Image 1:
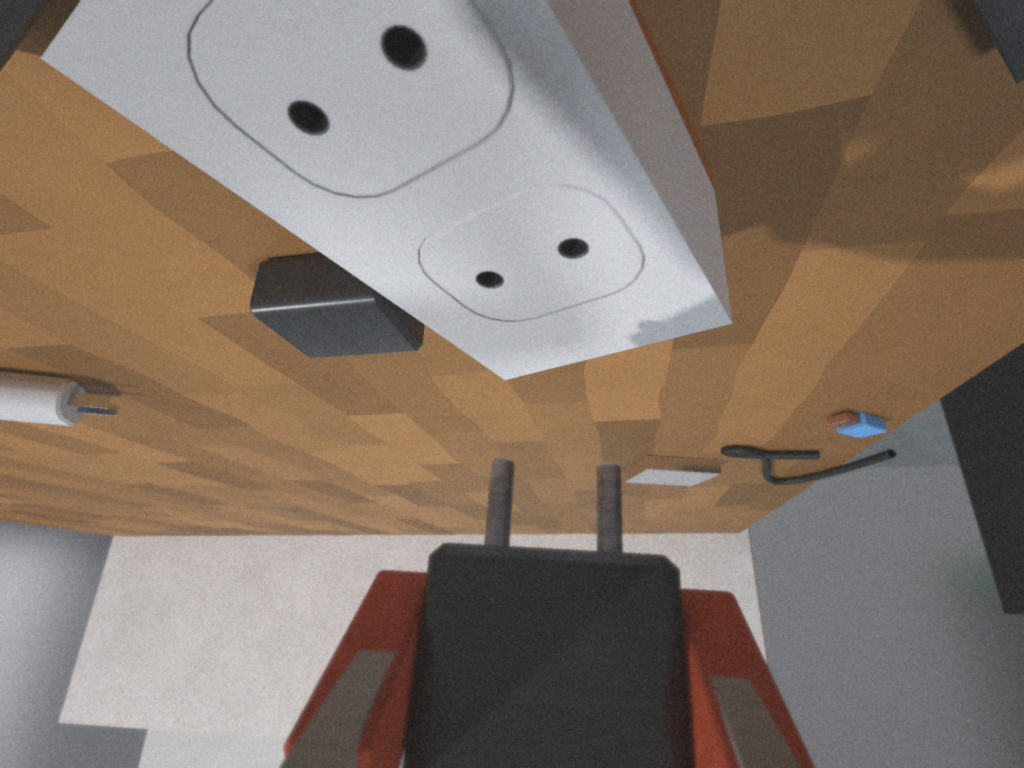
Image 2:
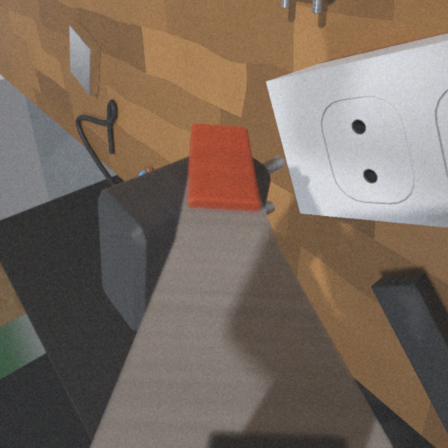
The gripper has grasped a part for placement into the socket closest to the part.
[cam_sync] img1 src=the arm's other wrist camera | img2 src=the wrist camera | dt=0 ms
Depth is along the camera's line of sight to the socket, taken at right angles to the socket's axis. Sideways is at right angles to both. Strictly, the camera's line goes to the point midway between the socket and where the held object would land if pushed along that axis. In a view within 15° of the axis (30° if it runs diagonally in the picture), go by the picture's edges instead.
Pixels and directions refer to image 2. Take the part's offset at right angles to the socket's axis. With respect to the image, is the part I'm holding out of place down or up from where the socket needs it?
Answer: up
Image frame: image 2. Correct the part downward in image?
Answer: Yes
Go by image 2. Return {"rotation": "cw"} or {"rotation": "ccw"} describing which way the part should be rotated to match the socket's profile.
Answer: {"rotation": "ccw"}
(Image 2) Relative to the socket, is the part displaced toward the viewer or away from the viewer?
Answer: Away from the viewer
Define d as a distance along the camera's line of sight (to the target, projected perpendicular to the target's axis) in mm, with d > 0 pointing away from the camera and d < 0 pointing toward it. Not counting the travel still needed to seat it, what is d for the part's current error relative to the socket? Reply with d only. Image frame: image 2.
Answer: 11.7
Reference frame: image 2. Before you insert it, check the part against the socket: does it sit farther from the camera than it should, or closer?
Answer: Farther
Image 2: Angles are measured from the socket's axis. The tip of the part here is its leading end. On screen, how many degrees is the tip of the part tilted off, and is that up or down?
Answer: 2°, down
